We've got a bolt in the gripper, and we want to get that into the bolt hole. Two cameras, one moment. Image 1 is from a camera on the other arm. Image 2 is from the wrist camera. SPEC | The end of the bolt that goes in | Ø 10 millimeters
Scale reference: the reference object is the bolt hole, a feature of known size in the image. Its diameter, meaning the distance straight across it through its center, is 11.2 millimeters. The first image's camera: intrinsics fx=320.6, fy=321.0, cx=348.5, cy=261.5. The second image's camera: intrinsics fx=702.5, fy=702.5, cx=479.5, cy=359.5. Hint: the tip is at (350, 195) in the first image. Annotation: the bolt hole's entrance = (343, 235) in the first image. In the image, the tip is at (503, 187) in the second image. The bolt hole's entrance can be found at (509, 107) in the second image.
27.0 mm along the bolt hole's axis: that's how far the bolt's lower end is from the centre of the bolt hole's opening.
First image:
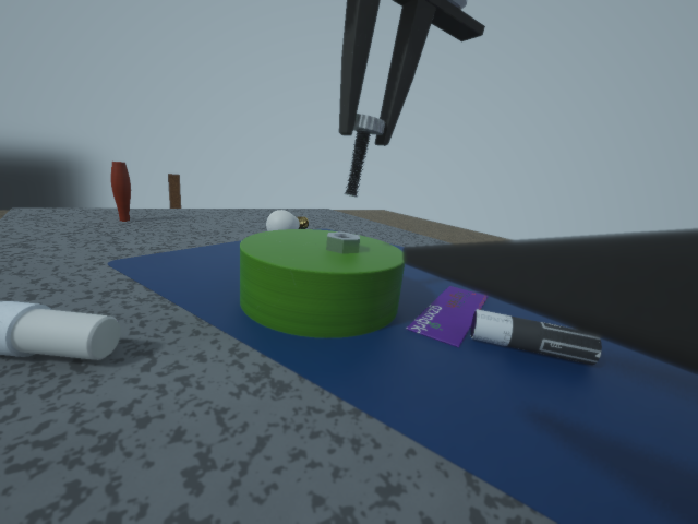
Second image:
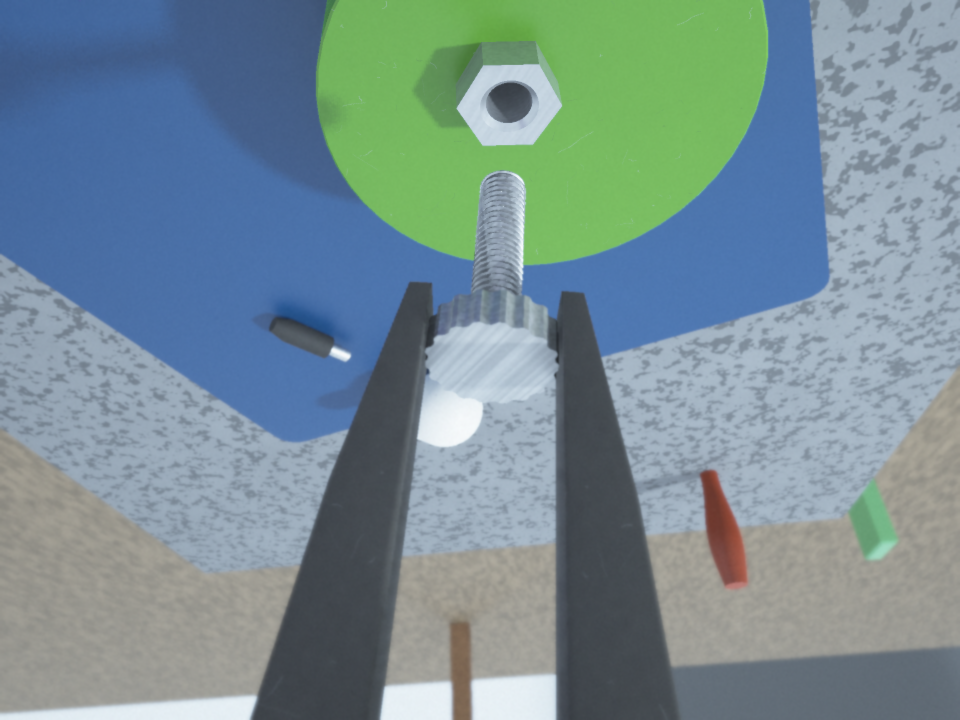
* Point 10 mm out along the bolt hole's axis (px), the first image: (345, 221)
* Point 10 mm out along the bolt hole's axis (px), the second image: (512, 133)
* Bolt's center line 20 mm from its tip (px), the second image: (498, 252)
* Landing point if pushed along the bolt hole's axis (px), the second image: (496, 111)
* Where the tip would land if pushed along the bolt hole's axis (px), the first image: (346, 235)
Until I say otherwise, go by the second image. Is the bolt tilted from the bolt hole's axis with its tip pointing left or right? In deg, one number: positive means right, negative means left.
6
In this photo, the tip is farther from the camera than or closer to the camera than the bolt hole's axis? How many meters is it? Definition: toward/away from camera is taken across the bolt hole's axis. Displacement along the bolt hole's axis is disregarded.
0.0007 m farther
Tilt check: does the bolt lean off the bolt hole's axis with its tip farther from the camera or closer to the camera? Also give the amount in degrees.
3° farther
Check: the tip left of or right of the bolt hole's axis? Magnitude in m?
0.0032 m left
